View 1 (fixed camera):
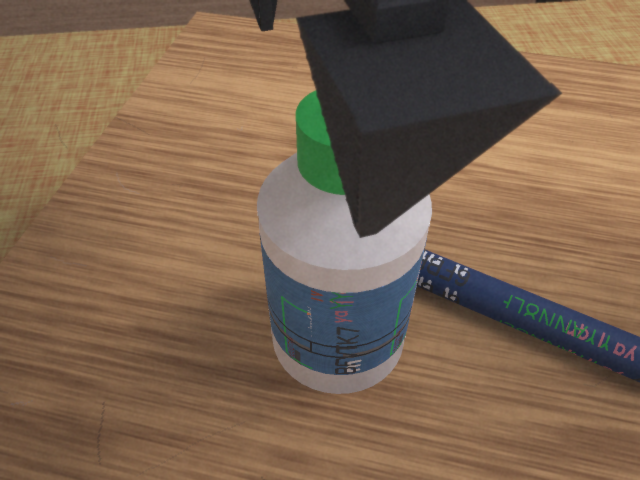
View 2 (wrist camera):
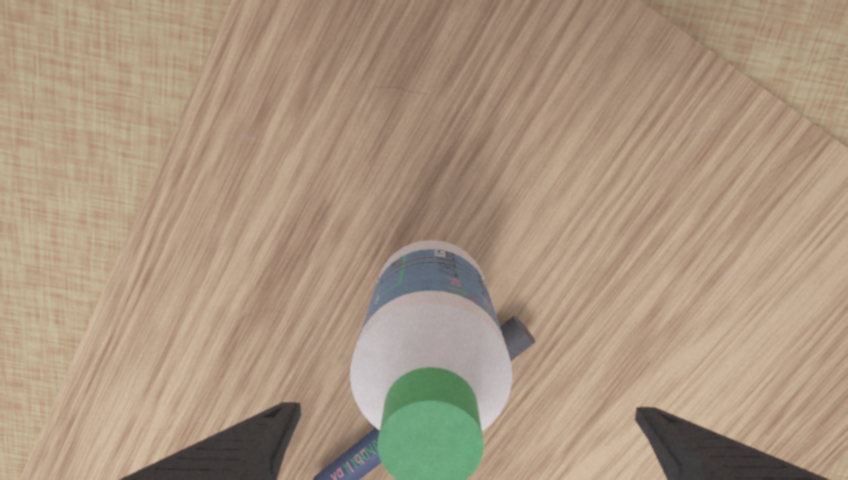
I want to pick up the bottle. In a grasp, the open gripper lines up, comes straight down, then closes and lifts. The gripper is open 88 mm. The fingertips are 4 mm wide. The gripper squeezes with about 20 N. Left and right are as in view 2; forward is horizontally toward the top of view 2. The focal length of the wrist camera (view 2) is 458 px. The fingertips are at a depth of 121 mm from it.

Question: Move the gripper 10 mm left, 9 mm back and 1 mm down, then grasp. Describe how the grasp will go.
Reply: It's held firmly, and lifts cleanly.

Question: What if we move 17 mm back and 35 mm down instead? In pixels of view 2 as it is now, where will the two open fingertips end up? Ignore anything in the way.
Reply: (332, 388) and (585, 391)
